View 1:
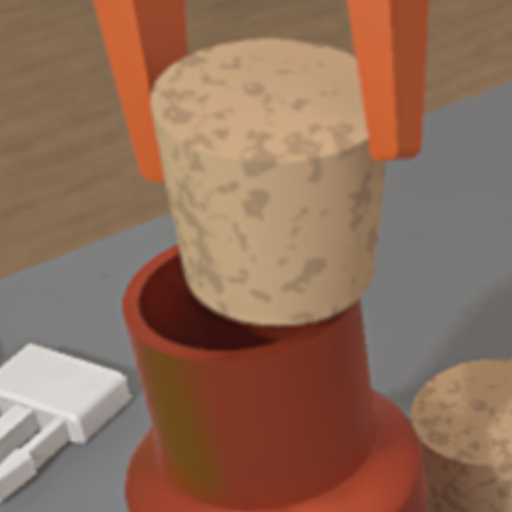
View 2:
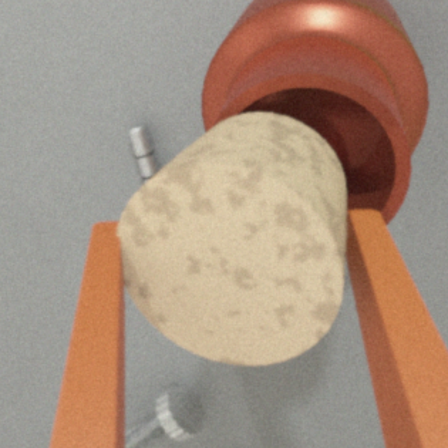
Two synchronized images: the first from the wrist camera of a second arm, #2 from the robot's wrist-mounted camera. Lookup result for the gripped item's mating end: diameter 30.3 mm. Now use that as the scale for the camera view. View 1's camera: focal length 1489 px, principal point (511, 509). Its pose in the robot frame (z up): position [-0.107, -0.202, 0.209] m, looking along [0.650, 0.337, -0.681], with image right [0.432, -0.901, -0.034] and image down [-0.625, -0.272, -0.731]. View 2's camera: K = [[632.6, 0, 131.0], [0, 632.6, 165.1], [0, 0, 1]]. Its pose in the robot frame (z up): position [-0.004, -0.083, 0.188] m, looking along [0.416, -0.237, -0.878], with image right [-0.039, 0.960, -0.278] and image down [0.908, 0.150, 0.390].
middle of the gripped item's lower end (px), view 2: (263, 187)

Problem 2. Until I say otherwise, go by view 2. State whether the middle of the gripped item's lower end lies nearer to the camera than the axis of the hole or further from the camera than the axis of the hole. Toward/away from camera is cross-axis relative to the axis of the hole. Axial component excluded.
further
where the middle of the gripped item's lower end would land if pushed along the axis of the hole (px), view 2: (265, 177)
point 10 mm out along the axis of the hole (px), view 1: (229, 233)
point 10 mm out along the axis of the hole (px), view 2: (300, 194)
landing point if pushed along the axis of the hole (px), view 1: (284, 290)
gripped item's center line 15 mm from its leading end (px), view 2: (243, 226)
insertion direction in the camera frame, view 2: [0.28, -0.39, 0.88]
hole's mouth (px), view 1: (240, 289)
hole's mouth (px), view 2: (302, 170)
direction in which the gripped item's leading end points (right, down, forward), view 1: [-0.07, 0.70, 0.71]
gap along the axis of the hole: 4.3 mm
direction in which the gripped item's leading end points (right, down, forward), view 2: [0.38, -0.38, 0.84]
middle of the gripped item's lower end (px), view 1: (280, 266)

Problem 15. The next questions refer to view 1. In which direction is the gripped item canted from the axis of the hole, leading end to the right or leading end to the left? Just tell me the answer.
left

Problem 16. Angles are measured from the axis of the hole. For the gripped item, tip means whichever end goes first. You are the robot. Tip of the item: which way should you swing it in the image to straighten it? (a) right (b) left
a

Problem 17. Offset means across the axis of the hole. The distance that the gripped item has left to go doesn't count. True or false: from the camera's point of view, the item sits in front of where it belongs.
True

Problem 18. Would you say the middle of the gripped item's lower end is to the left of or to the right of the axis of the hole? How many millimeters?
6.5 mm right

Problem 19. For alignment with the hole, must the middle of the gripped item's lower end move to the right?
no
